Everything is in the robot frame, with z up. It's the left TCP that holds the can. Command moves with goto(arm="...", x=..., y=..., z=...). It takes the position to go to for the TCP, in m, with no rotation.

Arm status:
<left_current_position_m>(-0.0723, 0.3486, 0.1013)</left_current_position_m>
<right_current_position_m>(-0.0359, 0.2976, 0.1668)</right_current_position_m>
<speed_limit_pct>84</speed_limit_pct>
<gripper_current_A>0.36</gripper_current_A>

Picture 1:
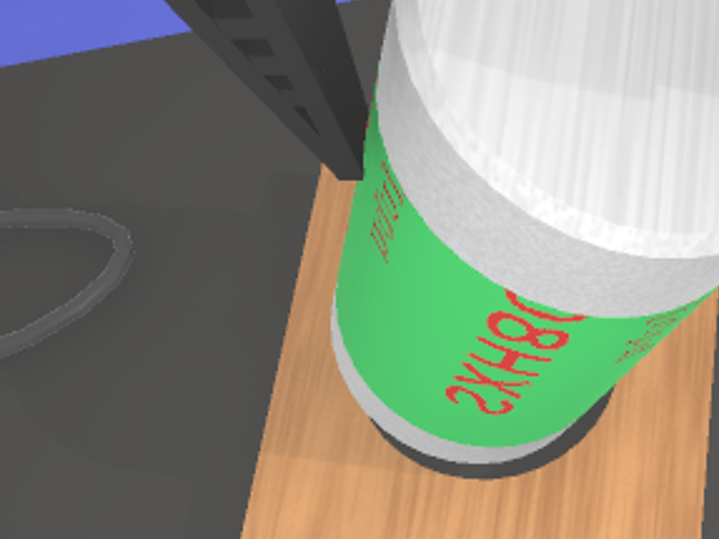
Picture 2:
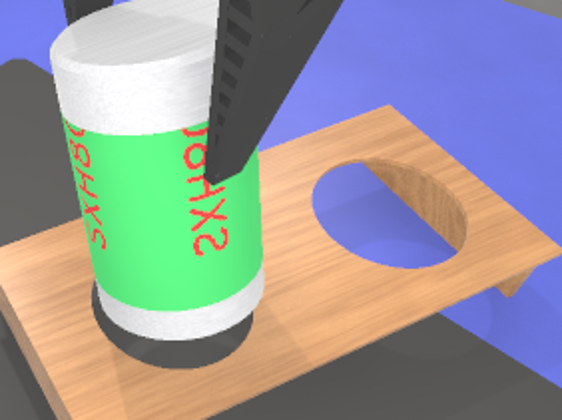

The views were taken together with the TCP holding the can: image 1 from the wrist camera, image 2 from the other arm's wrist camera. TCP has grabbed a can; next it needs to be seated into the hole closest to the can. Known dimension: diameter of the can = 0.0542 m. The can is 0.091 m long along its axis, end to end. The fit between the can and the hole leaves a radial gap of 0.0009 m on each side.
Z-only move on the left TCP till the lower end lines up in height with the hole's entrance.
goto(arm="left", x=-0.0723, y=0.3486, z=0.0929)

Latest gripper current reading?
0.36 A
